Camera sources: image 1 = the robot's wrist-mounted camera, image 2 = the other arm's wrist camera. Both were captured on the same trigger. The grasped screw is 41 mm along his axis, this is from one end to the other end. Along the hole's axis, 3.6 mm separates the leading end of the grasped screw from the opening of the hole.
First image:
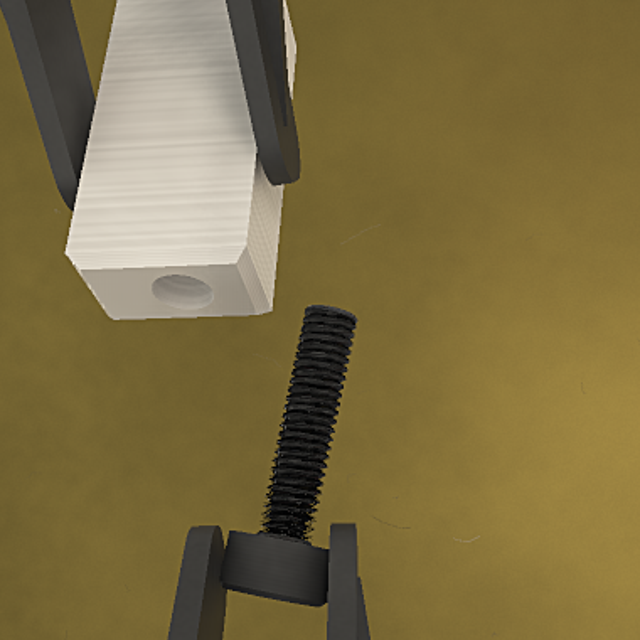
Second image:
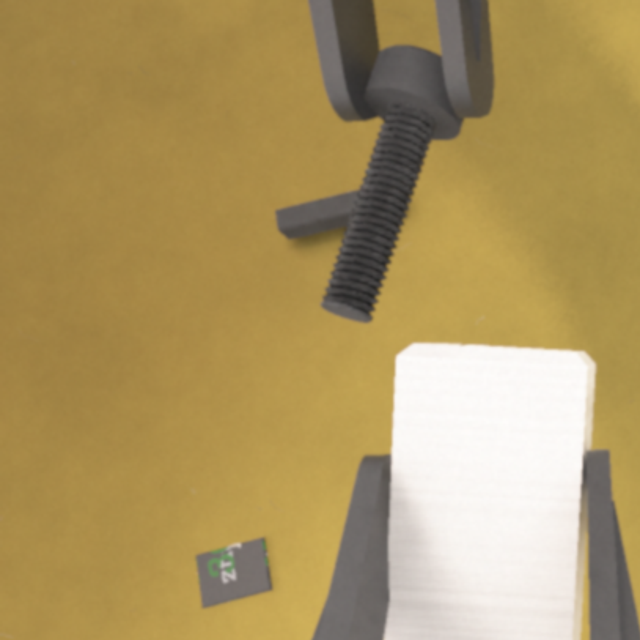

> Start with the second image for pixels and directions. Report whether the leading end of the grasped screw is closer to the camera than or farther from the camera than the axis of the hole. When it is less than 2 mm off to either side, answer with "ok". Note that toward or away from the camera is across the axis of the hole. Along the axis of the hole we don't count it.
farther
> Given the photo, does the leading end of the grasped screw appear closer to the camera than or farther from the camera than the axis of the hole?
farther
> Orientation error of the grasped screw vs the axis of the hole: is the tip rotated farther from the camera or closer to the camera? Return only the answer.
closer
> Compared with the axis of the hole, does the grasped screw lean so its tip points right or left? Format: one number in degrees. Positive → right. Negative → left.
-14.3
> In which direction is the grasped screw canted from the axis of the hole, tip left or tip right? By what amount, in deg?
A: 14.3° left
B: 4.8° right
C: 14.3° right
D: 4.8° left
A
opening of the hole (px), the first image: [182, 292]
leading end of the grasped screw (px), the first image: [331, 313]
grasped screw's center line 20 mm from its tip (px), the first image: [303, 449]
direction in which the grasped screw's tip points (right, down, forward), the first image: [0.19, -0.97, 0.15]
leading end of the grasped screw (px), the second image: [345, 314]
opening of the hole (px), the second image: [490, 347]
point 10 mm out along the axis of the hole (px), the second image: [494, 278]
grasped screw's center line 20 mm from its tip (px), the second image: [386, 191]
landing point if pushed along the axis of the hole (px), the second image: [344, 338]
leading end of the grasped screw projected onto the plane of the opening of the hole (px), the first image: [333, 292]
